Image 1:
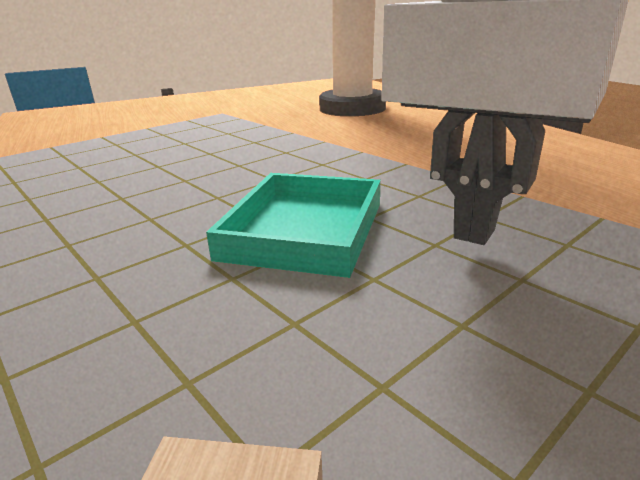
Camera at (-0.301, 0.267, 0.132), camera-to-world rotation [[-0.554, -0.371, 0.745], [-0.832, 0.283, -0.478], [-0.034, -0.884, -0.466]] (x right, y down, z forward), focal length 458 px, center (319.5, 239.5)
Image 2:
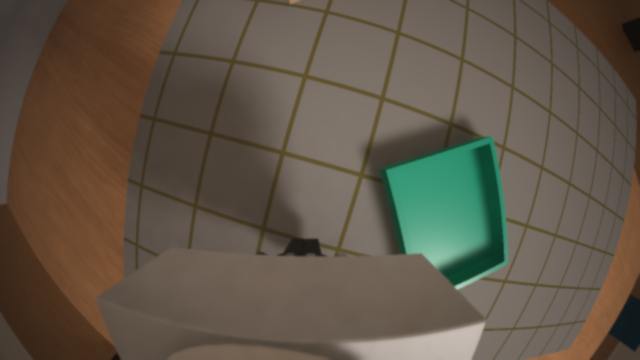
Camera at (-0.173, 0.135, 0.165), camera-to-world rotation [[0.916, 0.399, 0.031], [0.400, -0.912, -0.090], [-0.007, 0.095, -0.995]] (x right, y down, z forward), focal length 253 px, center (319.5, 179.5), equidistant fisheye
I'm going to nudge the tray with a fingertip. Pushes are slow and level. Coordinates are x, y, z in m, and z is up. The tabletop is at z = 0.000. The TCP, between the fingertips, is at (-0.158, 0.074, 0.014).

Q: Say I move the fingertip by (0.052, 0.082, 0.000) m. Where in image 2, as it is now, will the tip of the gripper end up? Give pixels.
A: (431, 168)

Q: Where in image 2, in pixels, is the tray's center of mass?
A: (451, 220)

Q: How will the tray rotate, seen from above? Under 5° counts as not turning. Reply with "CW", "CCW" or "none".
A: CW
